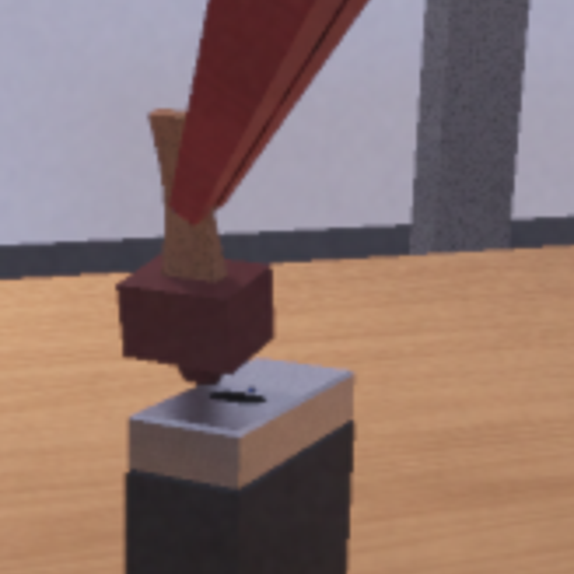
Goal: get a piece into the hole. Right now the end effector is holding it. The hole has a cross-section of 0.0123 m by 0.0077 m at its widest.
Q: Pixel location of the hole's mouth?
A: (237, 397)

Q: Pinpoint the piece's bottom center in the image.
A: (202, 379)

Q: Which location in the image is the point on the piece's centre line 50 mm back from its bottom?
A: (184, 151)

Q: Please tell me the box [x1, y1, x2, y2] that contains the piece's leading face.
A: [183, 373, 221, 385]

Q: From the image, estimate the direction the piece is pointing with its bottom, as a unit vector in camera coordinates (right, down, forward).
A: [0.08, 0.88, 0.48]

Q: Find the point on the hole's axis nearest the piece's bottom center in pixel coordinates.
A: (237, 394)

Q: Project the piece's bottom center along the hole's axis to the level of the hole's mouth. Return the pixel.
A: (202, 382)

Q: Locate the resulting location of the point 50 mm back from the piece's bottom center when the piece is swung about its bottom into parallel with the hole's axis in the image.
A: (206, 142)

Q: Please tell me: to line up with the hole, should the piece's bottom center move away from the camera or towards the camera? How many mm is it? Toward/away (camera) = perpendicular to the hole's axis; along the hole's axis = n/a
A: Unclear from this view: probably between 14.0 mm towards and 2.0 mm towards. I'd look again from closer, or from another side.

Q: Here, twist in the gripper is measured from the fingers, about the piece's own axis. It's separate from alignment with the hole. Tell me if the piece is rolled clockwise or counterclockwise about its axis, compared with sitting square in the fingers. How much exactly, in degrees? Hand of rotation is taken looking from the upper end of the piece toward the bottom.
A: Can't tell exactly from this view: somewhere between 20° clockwise and 13° counterclockwise. I'd look again from closer, or from another side.

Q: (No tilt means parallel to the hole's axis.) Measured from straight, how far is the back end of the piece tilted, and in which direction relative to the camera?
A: 11°, toward the camera

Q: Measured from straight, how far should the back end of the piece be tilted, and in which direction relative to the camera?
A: 11°, away from the camera

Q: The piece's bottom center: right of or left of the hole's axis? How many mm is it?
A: Left, 7.6 mm

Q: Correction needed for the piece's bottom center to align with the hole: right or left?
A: Right

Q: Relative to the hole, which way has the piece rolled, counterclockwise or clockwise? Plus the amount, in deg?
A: Unclear from this view: somewhere between 10° clockwise and 23° counterclockwise. A closer look or another angle would help.

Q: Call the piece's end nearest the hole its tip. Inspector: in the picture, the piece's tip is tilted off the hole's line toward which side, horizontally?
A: Right

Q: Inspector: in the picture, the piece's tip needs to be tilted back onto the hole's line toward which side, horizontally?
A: Left

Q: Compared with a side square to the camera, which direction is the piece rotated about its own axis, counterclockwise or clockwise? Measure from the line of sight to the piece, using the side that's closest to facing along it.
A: Clockwise
